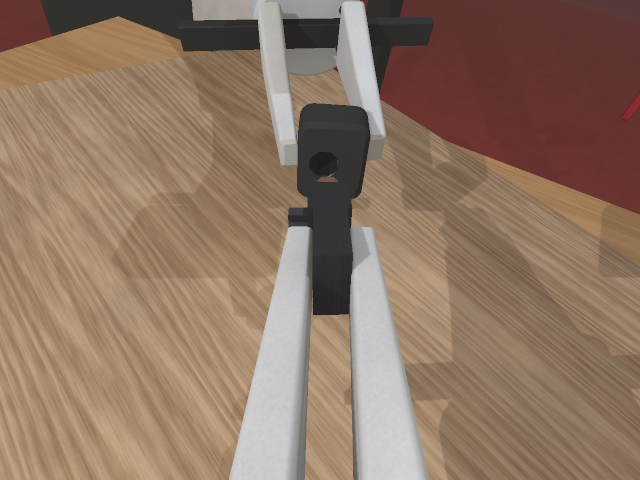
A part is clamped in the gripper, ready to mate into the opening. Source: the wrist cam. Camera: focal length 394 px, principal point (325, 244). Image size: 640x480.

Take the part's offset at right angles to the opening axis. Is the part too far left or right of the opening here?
right
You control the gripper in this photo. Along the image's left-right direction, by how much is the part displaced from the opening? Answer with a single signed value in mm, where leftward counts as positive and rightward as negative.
-1 mm
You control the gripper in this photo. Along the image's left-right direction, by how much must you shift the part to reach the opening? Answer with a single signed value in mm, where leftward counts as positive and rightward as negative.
+1 mm
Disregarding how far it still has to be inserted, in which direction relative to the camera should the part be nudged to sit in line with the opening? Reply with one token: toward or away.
away
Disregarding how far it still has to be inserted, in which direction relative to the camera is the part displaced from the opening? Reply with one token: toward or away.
toward
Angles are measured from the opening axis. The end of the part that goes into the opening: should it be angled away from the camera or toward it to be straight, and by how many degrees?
Toward the camera, 9°
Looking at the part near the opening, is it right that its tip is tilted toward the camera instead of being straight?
No
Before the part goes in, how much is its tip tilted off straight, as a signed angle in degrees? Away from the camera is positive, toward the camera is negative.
+9°
